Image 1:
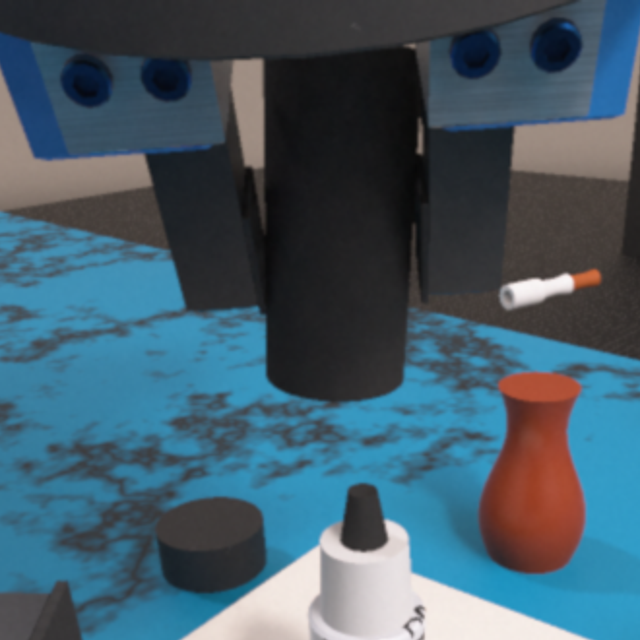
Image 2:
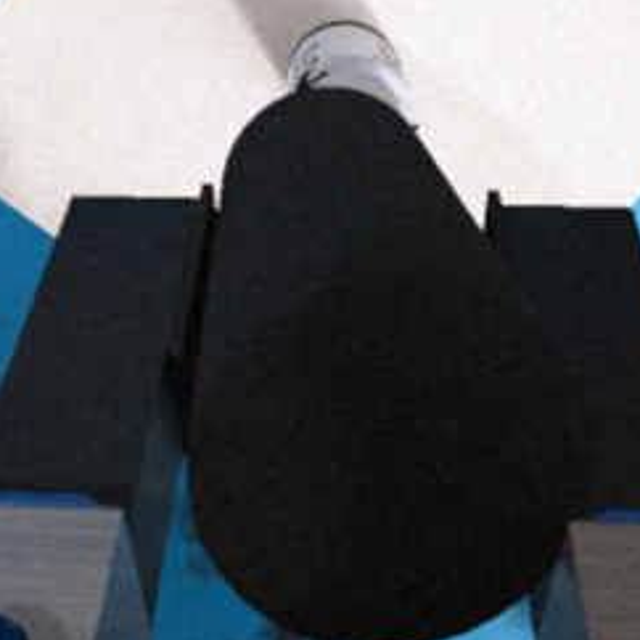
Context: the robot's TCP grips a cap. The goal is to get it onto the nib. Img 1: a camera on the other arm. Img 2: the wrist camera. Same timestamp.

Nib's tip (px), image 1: (362,490)
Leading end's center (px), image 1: (335,377)
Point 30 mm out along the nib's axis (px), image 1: (356,293)
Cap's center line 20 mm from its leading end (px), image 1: (338,238)
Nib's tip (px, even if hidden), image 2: (356,173)
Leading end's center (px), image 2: (327,189)
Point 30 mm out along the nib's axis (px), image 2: (370,285)
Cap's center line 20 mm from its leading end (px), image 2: (347,273)
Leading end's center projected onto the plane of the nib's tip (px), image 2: (326,141)
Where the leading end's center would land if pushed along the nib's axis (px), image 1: (339,479)

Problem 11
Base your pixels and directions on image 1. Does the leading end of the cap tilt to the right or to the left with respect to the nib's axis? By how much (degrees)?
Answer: Left, 3.9°

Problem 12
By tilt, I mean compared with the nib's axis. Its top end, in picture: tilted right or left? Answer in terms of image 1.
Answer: right

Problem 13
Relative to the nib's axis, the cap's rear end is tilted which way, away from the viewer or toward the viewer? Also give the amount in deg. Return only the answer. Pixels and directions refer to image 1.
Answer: Away, 0.4°

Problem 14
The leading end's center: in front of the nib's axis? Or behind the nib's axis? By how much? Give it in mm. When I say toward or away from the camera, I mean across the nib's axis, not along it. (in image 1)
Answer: Behind, 4 mm

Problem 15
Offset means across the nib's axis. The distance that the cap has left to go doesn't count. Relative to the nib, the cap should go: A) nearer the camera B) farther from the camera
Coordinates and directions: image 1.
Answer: A
